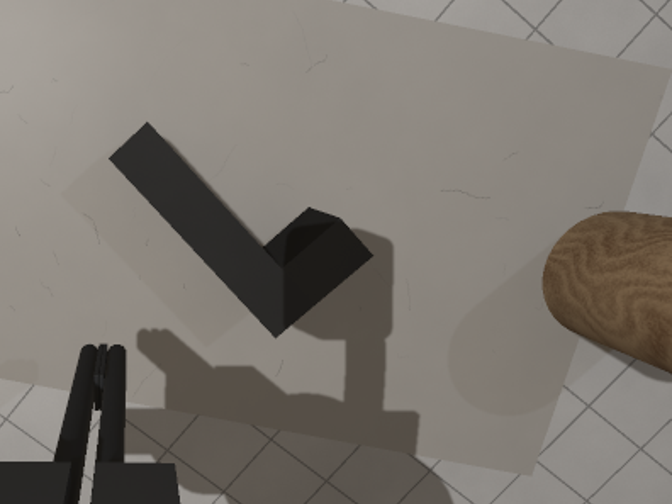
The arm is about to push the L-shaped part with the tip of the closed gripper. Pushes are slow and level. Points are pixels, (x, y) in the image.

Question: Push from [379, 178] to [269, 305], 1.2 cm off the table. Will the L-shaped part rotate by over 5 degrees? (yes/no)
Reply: yes
